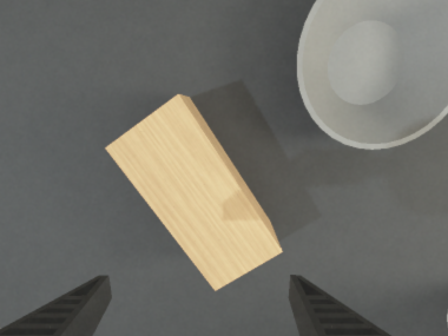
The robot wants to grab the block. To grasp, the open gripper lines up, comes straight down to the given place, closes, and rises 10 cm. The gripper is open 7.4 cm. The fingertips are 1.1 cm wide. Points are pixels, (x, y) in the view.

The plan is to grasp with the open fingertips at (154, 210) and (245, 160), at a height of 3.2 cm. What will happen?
It's held firmly, and lifts cleanly.
